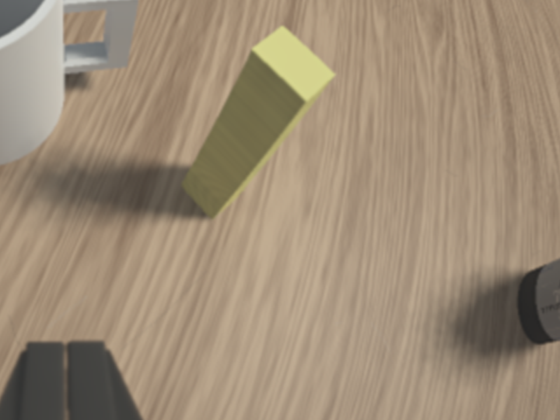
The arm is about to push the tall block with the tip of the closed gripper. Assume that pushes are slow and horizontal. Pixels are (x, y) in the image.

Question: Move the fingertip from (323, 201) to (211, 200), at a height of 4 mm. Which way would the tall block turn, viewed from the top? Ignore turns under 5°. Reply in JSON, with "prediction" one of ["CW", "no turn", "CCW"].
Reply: {"prediction": "CW"}

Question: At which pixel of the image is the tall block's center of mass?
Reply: (242, 142)

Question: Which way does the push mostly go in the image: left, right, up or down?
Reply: left
